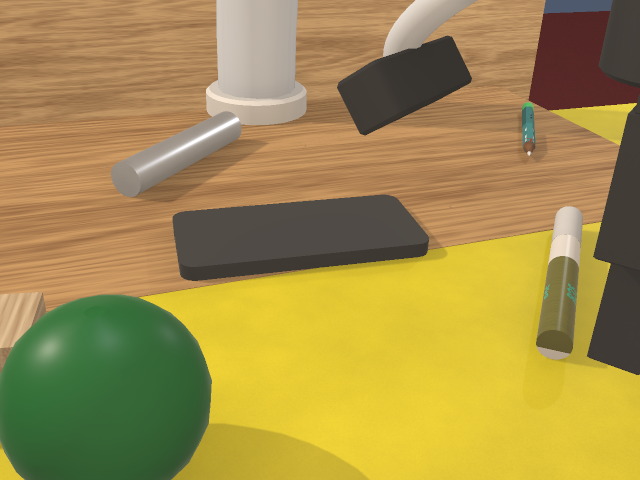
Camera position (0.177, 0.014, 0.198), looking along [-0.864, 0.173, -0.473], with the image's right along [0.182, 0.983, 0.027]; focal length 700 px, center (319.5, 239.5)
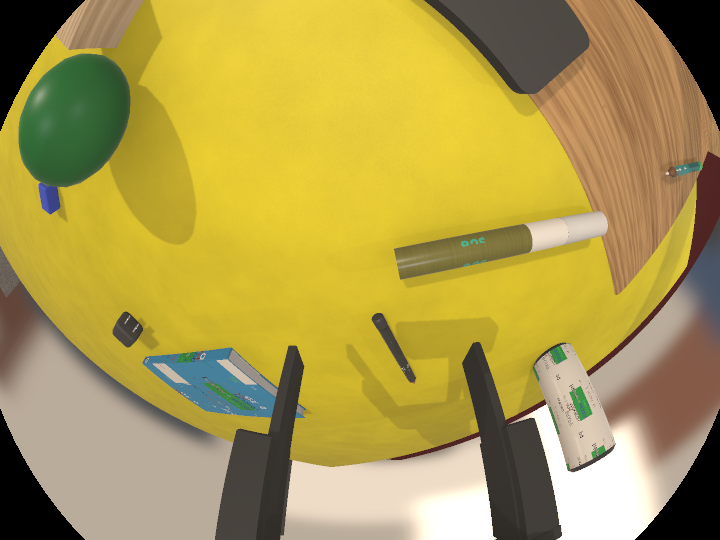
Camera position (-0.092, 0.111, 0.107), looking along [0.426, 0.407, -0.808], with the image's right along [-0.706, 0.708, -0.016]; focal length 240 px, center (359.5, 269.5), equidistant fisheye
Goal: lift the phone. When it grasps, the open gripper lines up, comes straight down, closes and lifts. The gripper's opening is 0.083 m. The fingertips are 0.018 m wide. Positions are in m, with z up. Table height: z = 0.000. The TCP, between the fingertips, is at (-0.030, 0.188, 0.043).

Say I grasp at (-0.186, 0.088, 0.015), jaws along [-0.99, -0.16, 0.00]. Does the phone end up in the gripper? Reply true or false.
false
